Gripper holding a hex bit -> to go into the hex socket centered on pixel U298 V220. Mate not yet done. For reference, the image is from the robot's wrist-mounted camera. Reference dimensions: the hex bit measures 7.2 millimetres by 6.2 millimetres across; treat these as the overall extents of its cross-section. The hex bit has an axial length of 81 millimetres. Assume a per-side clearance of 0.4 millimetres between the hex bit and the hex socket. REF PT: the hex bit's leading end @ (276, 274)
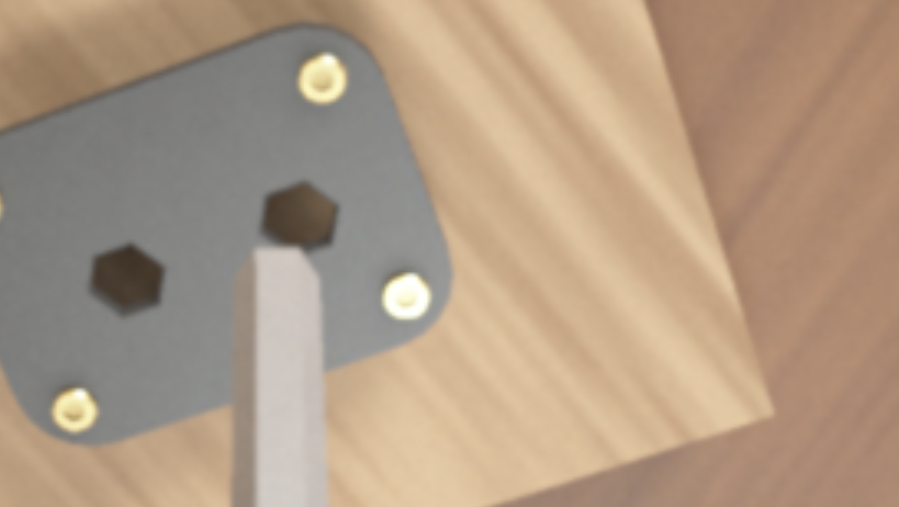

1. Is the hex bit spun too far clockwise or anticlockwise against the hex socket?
clockwise
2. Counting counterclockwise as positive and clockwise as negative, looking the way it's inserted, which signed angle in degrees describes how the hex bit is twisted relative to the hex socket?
-22°
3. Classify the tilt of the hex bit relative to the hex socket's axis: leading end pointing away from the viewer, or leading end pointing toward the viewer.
Toward
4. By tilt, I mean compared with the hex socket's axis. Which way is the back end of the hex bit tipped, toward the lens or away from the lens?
Away from the lens
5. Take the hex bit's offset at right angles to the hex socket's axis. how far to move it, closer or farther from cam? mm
farther, 6.9 mm
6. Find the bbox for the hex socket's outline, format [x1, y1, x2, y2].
[261, 184, 336, 256]
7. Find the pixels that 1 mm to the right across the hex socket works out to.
10.1
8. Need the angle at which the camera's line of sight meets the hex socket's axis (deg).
22 deg
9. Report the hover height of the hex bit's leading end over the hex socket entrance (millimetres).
29.4 mm
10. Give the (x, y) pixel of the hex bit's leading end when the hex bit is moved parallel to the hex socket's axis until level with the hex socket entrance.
(275, 155)
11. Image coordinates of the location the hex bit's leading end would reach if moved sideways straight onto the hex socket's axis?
(302, 348)
